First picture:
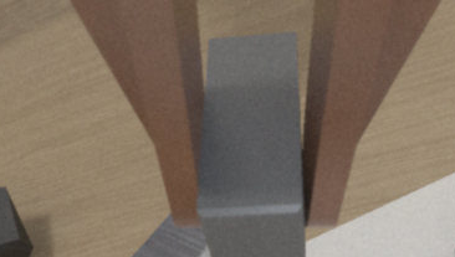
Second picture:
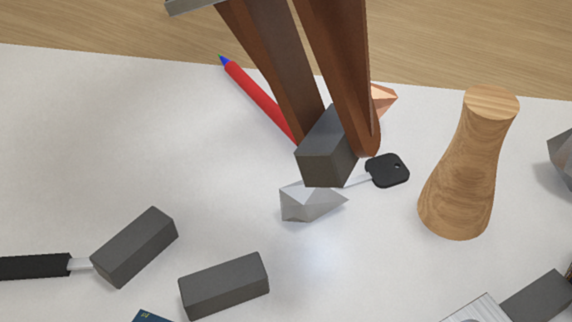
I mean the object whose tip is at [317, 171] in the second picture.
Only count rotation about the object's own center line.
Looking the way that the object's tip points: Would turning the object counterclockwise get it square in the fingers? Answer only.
No
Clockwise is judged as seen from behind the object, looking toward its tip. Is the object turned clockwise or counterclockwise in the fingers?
Counterclockwise
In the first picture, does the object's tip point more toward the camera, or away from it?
Away
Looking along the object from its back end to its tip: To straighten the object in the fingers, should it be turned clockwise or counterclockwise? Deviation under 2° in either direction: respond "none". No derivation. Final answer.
Clockwise
